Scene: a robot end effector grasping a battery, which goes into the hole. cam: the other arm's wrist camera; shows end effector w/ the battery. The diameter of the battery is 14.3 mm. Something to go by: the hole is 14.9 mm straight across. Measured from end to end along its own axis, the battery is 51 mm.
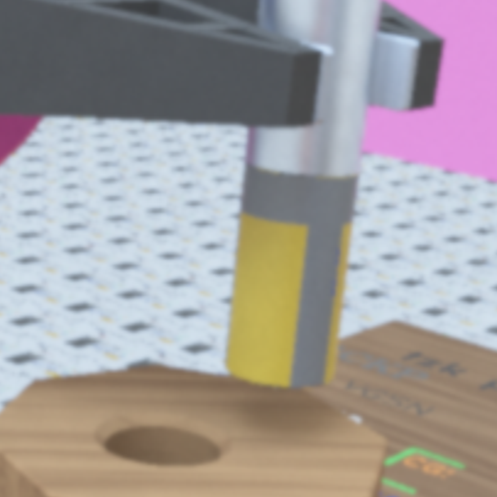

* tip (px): [278, 373]
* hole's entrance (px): [163, 438]
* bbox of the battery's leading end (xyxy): [223, 357, 333, 390]
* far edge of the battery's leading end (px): [278, 358]
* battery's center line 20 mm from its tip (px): [295, 220]
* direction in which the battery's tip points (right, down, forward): [-0.08, 0.94, 0.33]
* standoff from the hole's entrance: 7.5 mm
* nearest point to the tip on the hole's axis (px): [168, 383]
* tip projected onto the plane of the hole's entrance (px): [272, 427]
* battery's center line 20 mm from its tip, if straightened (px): [296, 221]

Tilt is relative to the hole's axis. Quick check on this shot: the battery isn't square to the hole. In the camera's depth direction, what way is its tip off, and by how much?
Toward the camera, 2.9°

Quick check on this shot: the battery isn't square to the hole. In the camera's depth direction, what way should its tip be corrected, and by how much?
Away from the camera, 2.9°

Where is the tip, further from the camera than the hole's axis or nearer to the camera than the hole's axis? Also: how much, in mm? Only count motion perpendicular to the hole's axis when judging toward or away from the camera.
7.8 mm further

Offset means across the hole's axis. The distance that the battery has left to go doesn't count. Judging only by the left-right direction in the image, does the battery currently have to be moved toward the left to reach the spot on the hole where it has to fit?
Yes

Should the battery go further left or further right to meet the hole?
left
